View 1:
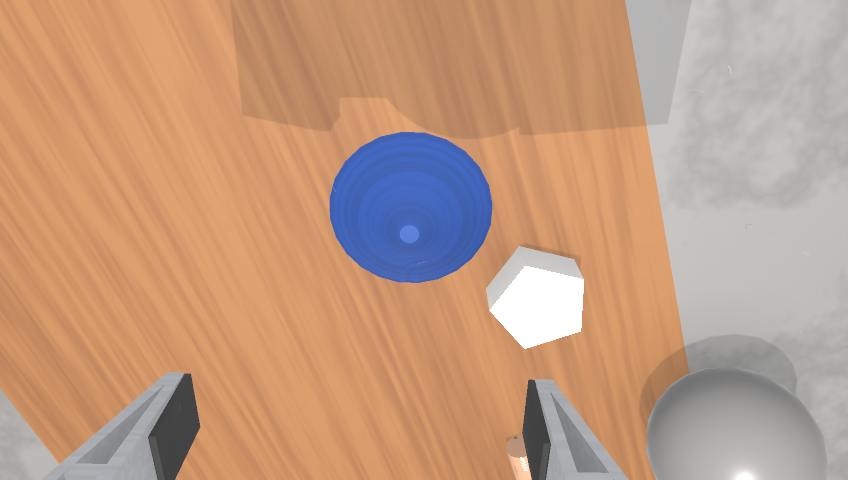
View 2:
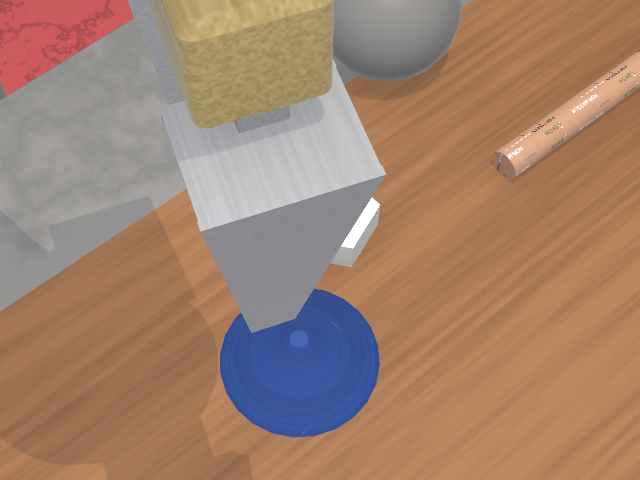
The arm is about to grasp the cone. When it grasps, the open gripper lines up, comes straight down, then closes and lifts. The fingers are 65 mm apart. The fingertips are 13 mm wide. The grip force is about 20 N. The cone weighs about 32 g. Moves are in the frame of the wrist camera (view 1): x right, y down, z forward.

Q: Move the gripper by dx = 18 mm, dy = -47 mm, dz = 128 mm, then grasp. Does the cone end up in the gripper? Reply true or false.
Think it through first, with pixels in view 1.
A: Open fingertips: (358, 203) and (516, 206)
Their height above the table: 15 mm
Way in: clear.
The fingers overlap it by 9 mm from their tips.
They meet a corner or a slope.
That's too steep for friction to hold.
Answer: false

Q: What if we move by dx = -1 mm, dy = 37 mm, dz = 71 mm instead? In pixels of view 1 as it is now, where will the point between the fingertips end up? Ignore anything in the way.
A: (382, 460)

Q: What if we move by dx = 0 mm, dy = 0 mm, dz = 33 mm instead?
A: (374, 368)

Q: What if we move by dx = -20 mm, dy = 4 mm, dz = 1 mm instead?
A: (260, 420)

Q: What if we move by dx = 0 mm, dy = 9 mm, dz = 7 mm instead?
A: (364, 435)

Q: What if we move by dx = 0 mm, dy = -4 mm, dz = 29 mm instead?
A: (373, 352)

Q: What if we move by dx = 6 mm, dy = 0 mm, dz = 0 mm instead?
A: (389, 403)
